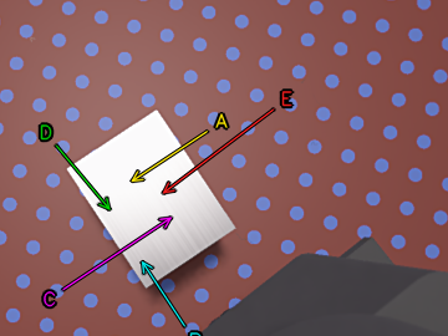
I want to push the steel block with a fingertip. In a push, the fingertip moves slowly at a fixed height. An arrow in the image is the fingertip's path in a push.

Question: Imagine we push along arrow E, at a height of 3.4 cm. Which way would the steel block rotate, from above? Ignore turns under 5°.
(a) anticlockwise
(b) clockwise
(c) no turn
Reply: c
